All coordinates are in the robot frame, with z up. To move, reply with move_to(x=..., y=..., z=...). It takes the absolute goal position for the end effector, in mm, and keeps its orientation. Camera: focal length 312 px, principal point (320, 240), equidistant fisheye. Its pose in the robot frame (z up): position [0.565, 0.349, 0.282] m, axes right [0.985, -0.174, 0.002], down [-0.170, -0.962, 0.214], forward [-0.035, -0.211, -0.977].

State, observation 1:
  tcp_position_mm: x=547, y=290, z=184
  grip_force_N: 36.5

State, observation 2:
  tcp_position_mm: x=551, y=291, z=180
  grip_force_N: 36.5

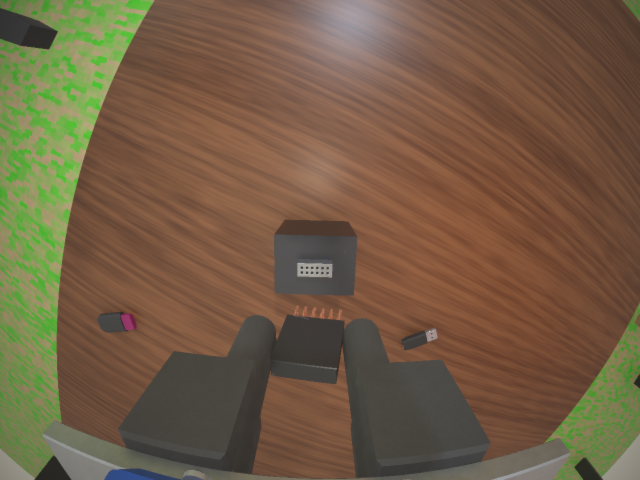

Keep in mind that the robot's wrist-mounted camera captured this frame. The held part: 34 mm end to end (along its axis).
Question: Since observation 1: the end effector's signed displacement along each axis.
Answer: x=4, y=1, z=-4
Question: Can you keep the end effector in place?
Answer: move_to(x=551, y=291, z=180)
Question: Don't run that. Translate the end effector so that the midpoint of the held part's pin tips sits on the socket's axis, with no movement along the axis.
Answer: move_to(x=546, y=281, z=180)
